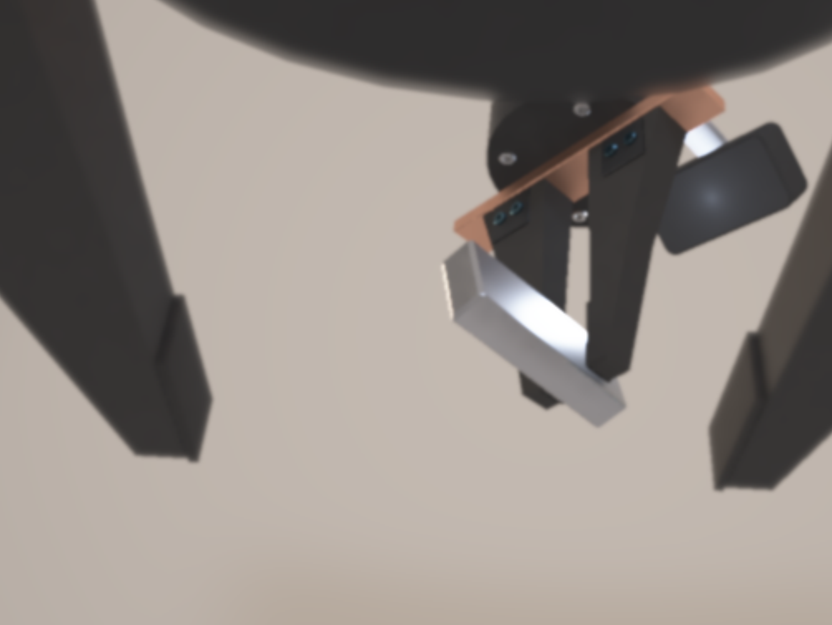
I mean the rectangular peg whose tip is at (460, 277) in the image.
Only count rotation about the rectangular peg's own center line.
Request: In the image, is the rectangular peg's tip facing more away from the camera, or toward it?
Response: Toward

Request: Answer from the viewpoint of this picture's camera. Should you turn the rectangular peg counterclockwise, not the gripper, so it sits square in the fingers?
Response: No
